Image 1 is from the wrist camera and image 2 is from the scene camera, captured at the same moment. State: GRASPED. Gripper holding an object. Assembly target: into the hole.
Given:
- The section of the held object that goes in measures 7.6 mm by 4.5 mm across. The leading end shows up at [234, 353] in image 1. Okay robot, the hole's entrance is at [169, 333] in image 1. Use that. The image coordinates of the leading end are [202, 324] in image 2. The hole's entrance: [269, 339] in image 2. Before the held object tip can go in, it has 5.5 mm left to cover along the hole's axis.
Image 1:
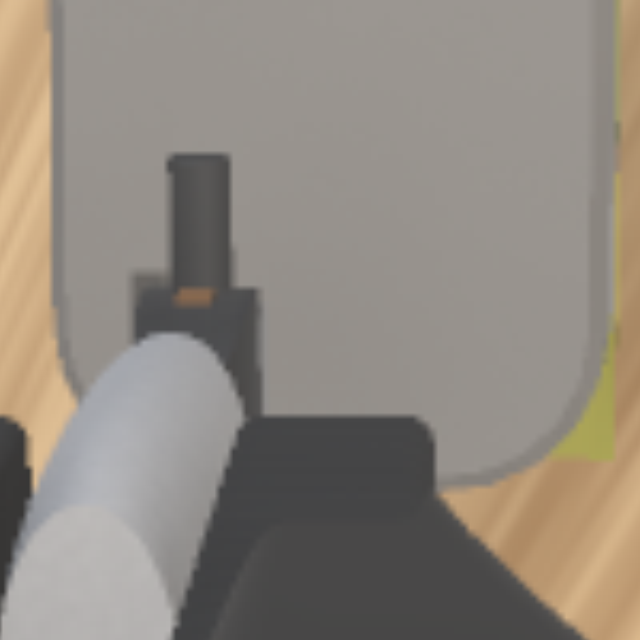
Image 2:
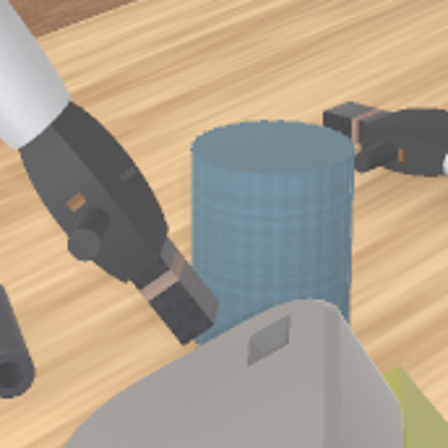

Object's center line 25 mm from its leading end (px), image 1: [191, 453]
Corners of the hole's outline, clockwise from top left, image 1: [129, 271], [207, 273], [208, 394], [130, 392]
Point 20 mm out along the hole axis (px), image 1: [99, 379]
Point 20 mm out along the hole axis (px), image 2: [175, 201]
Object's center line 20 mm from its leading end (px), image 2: [96, 191]
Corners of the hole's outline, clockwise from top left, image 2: [249, 336], [290, 313], [289, 343], [247, 366]
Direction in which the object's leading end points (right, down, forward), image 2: [0.62, 0.76, 0.19]
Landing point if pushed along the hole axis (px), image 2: [227, 361]
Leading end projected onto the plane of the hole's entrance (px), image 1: [249, 342]
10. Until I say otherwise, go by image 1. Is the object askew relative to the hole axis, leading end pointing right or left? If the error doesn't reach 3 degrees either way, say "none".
Left
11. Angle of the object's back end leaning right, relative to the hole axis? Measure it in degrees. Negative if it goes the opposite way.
+5
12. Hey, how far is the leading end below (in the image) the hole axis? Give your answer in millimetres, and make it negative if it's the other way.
+1
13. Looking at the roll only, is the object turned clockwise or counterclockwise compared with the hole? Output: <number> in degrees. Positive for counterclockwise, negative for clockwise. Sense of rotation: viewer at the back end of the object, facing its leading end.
0
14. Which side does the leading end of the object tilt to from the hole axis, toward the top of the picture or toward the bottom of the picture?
Up
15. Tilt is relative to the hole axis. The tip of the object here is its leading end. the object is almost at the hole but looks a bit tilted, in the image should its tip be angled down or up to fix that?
its tip should be angled down.
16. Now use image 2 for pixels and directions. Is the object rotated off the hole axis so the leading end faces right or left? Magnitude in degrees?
4 degrees right
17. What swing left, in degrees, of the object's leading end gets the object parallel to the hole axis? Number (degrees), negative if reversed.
+4
